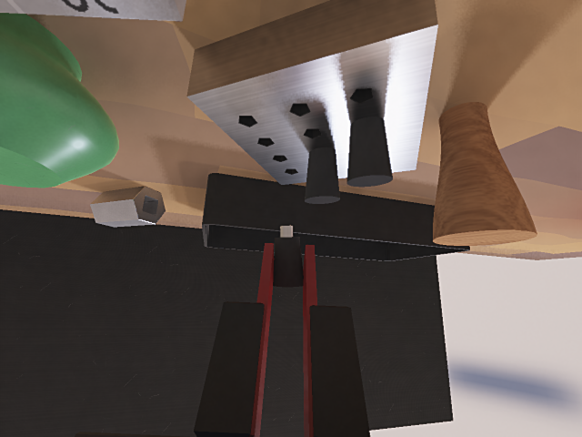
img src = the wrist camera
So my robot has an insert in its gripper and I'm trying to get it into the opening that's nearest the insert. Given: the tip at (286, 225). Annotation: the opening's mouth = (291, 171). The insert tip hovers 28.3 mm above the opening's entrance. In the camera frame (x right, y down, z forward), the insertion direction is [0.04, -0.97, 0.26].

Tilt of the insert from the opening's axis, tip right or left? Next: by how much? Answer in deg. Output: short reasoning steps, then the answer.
Tip at (286, 225)
20 mm back along its center line: (288, 271)
If it were straight, that would be at (284, 271)
The difference has a component of 3.5 px right
At about 2.3 px/mm, that's 3.5 / 2.3 = 1.5 mm
Its tail end leans asin(1.5 / 20) = 4° that way, so its tip points left
Final answer: 4 degrees left

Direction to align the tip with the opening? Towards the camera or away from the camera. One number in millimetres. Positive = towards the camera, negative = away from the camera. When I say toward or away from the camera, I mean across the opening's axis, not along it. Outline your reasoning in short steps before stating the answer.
Tip at (286, 225), opening at (291, 171)
Gap along the axis ≈ 28.3 mm
Pushed straight in, it lands at (289, 168)
Its miss has a component of 3.5 px towards the camera
Scale that way ≈ 0.9 px/mm
Offset = 3.5 / 0.9 = 3.9 mm
Final answer: -3.9

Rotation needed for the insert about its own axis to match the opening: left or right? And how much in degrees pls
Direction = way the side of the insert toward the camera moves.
Hard to tell from this view: probably between 26 degrees left and 11 degrees right. A closer look or another angle would help.

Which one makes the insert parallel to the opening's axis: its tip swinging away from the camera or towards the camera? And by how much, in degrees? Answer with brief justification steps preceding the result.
If it were straight, the insert would be seen about 77° from end-on
It's seen about 87° from end-on
Its tail end leans 87 - 77 = 10° away from the camera, so its tip points towards the camera
Final answer: 10 degrees away
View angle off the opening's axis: 65 degrees
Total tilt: 11 degrees
